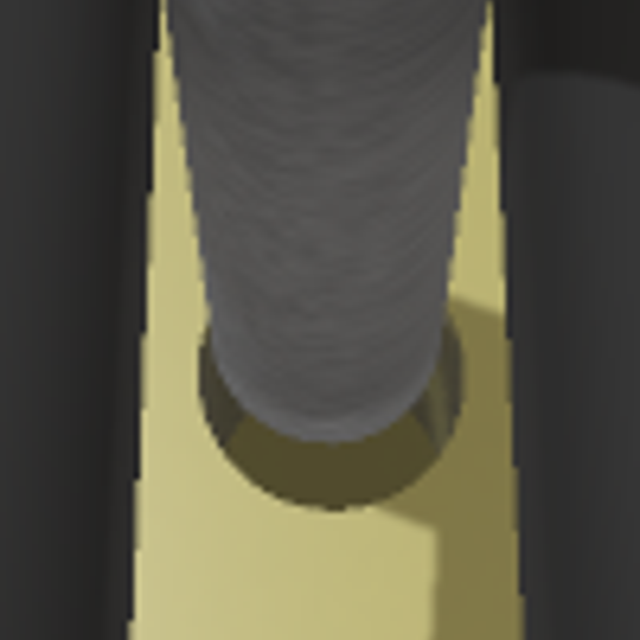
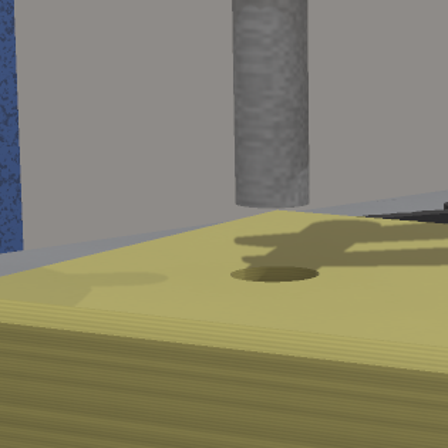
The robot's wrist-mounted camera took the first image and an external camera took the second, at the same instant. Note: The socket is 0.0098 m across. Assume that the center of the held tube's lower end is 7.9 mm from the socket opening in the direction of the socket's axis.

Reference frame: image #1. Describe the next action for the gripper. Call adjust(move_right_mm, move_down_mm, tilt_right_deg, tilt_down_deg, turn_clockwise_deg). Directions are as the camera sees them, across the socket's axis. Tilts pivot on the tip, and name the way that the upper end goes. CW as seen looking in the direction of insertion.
adjust(0.2, 0.2, 0, 0, 0)
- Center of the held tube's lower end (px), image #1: [325, 324]
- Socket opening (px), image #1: [331, 372]
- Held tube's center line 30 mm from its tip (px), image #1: [325, 107]
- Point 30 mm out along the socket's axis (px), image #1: [331, 180]
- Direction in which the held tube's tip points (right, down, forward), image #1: [0.05, 0.43, 0.90]
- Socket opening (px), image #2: [274, 274]
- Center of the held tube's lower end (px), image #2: [272, 203]
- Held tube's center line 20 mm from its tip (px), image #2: [270, 18]
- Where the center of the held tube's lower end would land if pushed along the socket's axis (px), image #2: [273, 274]
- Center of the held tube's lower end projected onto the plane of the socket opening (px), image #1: [326, 367]
